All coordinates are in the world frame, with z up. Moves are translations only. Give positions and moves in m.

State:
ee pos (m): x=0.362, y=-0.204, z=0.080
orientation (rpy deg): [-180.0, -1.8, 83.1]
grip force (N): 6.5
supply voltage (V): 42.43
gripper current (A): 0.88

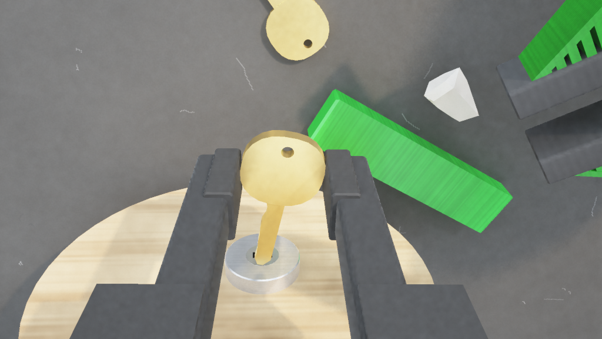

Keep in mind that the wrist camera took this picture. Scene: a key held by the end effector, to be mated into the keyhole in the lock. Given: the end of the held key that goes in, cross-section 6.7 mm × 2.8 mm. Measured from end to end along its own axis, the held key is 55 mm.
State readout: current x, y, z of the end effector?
x=0.362, y=-0.204, z=0.080
